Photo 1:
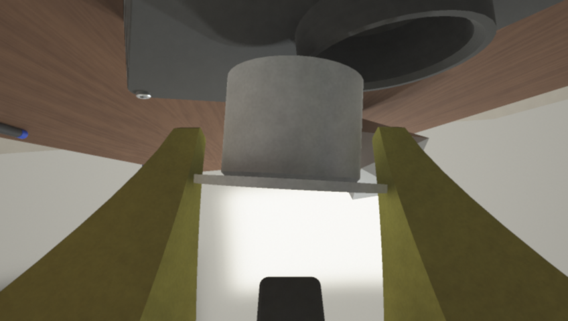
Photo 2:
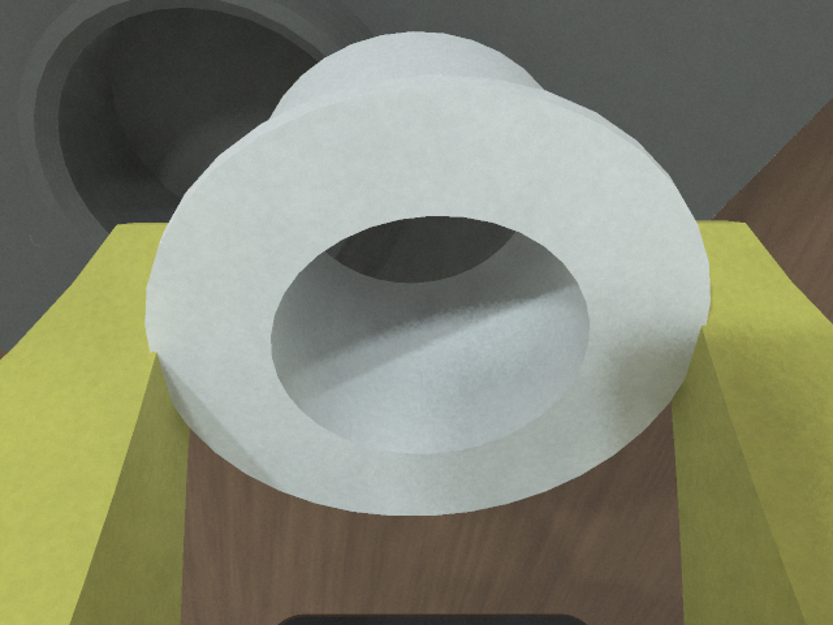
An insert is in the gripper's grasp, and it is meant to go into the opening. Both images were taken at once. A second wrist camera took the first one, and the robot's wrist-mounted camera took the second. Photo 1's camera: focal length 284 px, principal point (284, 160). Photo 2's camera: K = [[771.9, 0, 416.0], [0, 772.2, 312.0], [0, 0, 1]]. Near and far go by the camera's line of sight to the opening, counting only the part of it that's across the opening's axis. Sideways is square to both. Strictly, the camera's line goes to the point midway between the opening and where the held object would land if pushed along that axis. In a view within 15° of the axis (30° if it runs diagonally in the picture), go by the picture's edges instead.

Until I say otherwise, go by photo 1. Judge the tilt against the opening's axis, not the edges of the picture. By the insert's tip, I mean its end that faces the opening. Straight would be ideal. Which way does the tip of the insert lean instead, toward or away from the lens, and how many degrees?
Away from the lens, 2°
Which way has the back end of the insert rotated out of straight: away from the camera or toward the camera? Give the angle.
Toward the camera, 2°
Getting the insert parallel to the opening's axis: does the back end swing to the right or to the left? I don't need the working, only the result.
Right
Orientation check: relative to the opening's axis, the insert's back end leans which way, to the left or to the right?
Left
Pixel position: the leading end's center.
(294, 84)
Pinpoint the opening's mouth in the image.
(386, 63)
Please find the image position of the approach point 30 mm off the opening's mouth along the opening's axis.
(400, 173)
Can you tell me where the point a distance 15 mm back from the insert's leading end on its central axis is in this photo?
(292, 138)
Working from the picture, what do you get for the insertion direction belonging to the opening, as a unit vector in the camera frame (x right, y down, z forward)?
[-0.09, -0.99, 0.07]
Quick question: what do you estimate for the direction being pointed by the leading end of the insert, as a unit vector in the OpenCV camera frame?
[0.05, -1.00, 0.07]
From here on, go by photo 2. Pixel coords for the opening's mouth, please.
(214, 178)
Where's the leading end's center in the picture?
(414, 187)
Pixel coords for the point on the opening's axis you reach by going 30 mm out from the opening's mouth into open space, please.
(121, 339)
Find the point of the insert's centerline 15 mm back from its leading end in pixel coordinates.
(422, 262)
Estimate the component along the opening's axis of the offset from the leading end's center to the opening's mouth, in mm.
3
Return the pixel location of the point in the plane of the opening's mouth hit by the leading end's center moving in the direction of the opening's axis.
(416, 175)
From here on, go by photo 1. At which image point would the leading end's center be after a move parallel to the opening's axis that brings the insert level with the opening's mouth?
(293, 74)
